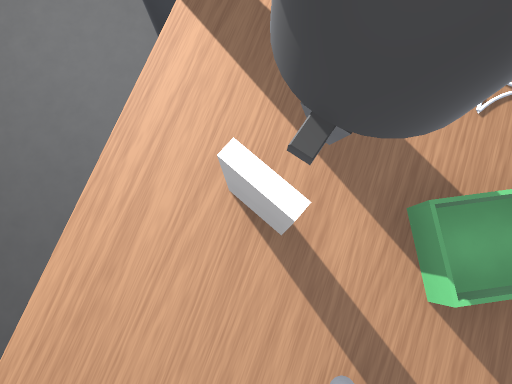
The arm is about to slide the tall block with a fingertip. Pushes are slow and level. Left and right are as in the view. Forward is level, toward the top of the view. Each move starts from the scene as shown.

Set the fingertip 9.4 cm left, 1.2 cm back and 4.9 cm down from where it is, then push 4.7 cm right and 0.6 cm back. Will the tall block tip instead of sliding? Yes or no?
Yes

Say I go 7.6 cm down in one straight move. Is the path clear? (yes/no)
yes
